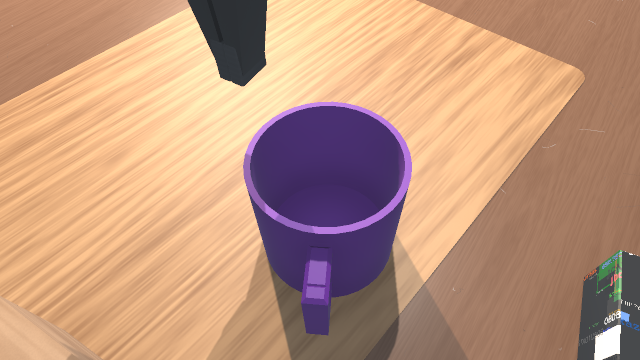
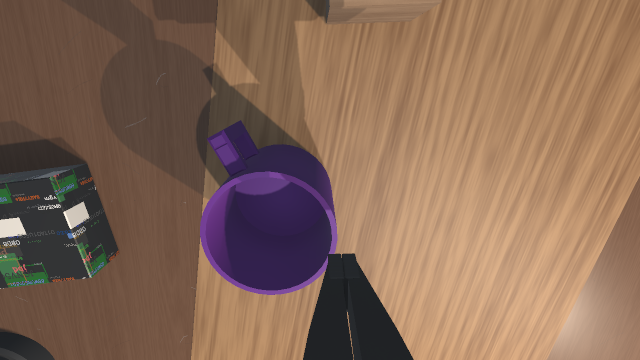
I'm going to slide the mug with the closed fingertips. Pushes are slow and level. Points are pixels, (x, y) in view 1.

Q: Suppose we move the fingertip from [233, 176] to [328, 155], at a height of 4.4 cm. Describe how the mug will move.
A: It slides, and turns clockwise by about 45° (seen from above).

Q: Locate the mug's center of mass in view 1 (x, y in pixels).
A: [326, 217]
